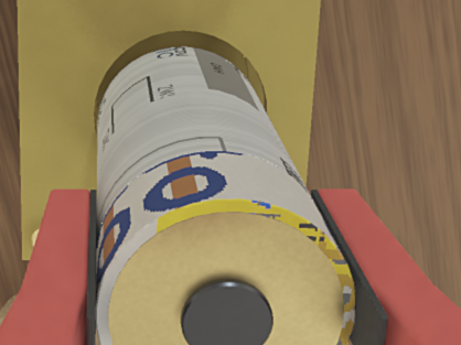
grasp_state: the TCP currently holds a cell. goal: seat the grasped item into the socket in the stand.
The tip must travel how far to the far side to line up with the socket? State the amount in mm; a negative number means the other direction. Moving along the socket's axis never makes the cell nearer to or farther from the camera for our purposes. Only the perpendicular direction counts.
-1
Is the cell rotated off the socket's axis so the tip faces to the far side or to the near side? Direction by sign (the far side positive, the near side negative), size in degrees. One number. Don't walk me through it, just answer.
-2
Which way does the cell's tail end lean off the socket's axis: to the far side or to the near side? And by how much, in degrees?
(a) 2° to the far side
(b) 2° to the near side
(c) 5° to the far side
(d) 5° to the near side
a
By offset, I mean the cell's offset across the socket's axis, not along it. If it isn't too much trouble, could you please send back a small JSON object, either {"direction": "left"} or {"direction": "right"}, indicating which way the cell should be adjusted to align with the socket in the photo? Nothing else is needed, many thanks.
{"direction": "right"}
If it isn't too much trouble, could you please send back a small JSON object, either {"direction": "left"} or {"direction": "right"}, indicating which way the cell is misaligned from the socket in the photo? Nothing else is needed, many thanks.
{"direction": "left"}
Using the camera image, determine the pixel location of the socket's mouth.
(180, 114)
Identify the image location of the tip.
(178, 123)
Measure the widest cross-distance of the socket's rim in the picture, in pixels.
173 px
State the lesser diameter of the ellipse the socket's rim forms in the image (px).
162 px
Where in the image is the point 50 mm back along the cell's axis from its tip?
(213, 266)
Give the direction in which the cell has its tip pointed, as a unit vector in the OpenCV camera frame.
[0.00, -0.28, 0.96]
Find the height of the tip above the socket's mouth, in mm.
2 mm
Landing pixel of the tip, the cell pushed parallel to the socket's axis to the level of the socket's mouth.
(177, 119)
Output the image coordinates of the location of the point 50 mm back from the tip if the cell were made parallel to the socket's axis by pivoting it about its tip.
(217, 254)
